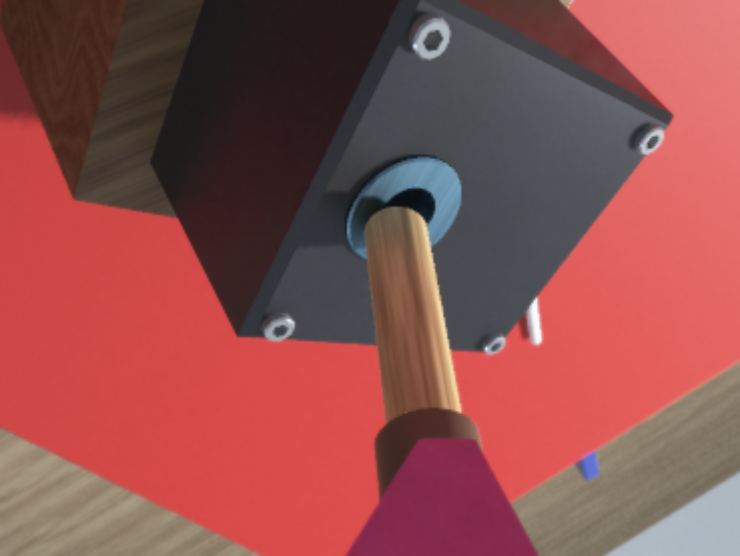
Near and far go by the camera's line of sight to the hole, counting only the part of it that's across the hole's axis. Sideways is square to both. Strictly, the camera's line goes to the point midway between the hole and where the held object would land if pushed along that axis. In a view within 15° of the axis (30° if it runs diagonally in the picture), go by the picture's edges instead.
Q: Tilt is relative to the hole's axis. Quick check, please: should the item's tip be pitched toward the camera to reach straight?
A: Yes
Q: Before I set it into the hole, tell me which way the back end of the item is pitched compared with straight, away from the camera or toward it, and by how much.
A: Toward the camera by 13°
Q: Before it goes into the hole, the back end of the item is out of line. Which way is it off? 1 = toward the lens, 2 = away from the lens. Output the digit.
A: 1
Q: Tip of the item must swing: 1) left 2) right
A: 1
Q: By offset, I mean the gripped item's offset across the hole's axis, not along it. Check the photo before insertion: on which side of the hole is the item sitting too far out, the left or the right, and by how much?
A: The left, 3 mm
